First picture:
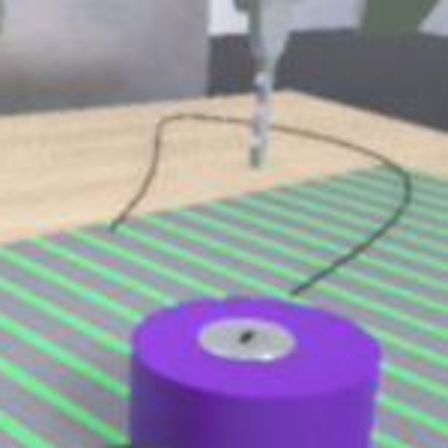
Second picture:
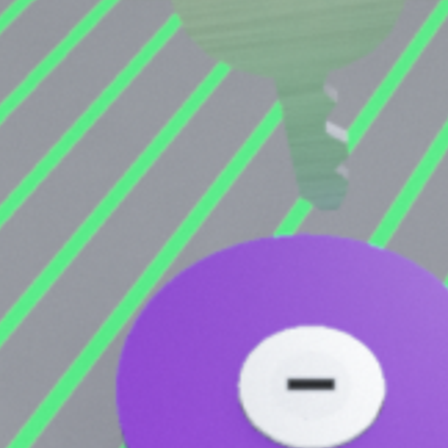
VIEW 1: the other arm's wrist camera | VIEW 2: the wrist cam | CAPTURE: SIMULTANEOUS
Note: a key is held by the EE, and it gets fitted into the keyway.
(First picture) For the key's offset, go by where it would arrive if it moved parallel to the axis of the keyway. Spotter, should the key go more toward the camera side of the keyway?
No

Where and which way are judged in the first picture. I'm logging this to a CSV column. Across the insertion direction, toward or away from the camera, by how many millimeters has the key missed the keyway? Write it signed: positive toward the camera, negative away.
1.8

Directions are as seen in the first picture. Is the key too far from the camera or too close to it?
Too close to the camera, by 1.8 mm.

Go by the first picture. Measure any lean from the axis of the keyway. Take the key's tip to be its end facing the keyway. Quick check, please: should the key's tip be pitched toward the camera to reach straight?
No
